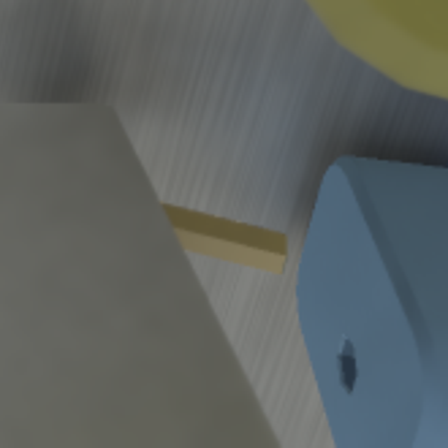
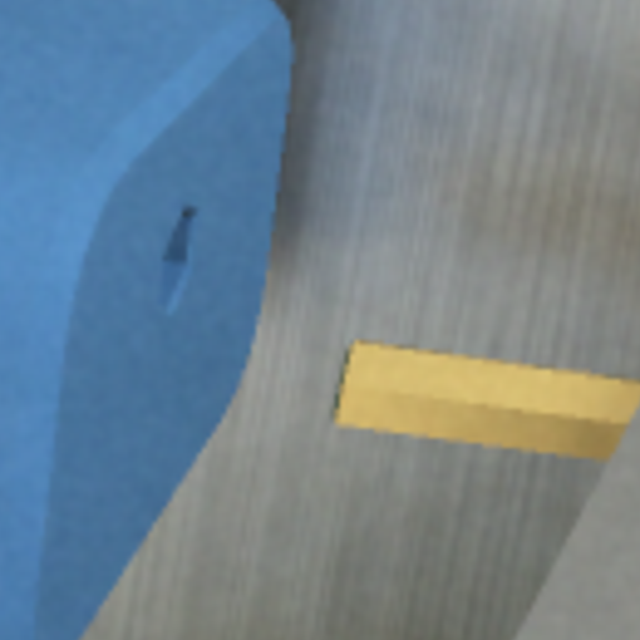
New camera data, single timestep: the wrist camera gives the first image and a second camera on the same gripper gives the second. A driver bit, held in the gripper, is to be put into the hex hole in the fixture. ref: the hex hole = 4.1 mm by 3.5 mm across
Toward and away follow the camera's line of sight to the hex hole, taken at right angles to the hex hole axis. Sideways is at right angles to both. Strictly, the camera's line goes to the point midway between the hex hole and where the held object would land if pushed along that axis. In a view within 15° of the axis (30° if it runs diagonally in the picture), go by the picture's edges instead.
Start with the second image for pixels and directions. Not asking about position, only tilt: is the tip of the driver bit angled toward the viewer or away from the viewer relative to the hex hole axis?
Toward

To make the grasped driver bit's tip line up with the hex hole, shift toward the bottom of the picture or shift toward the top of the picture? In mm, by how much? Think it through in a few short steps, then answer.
Tip at (340, 380), hex hole at (179, 260)
Gap along the axis ≈ 6.0 mm
Pushed straight in, it lands at (200, 361)
Its miss has a component of 98.5 px toward the bottom of the picture
Scale that way ≈ 26.47 px/mm
Offset = 98.5 / 26.47 = 3.7 mm
Final answer: 3.7 mm up

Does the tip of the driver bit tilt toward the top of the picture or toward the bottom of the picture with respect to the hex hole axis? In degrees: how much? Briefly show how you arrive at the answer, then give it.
Tip at (340, 380)
10 mm back along its center line: (573, 412)
If it were straight, that would be at (573, 411)
The difference has a component of 1.9 px toward the bottom of the picture
At about 25.38 px/mm, that's 1.9 / 25.38 = 0.1 mm
Its tail end leans asin(0.1 / 10) = 1° that way, so its tip points toward the top of the picture
Final answer: 1° up

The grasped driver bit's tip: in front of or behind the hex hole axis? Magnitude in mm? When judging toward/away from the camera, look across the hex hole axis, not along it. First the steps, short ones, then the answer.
The second image: tip at (340, 380), hex hole at (179, 260)
The first image: tip at (283, 253), hex hole at (346, 364)
Let g be the gap along the axis, d the offset away from the second image's camera, and s the offset downward in the second image
s ≈ 3.7 mm
In the second image it looks 7.6 mm out along the axis: 0.97 g + 0.26 d - 0.01 s = 7.6
In the first image it looks -7.8 mm across the axis (down is positive): -0.97 d - 0.25 s = -7.8
Solving: g = 6.0 mm, d = 7.1 mm
Final answer: 7.1 mm behind
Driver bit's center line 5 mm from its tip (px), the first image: (228, 239)
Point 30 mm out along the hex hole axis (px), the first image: (3, 325)
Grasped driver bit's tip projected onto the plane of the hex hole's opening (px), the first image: (348, 261)
